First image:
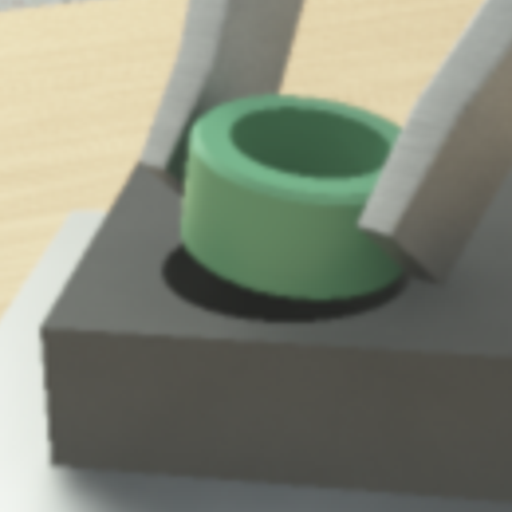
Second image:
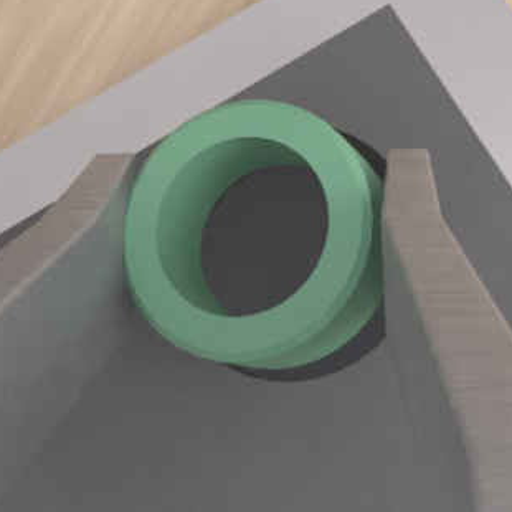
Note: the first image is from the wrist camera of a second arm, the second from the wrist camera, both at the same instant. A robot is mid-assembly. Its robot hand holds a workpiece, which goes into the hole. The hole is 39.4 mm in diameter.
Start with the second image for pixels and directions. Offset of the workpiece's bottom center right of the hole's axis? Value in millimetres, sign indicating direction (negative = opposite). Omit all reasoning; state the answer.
-1.3
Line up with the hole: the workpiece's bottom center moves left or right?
Right
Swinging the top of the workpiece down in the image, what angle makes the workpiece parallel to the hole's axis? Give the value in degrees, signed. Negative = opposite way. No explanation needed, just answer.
0
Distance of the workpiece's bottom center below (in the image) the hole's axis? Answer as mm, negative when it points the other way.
0.4
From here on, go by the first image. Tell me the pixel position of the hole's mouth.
(285, 268)
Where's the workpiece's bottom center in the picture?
(294, 238)
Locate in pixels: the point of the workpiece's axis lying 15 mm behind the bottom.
(309, 149)
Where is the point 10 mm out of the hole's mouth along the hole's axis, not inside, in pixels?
(287, 208)
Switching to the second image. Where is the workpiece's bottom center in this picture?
(278, 244)
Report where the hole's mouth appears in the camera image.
(291, 247)
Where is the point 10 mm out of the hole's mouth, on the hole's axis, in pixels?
(281, 236)
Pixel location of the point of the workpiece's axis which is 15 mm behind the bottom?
(244, 226)
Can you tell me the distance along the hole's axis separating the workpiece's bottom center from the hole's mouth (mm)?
5.2 mm
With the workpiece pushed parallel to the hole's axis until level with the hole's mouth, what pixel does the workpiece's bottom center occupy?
(283, 250)
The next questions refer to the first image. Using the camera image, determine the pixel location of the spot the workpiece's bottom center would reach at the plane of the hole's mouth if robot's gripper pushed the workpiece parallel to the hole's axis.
(293, 270)
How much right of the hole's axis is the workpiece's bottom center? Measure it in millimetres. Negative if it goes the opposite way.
1.2
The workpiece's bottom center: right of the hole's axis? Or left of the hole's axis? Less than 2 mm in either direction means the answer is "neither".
neither
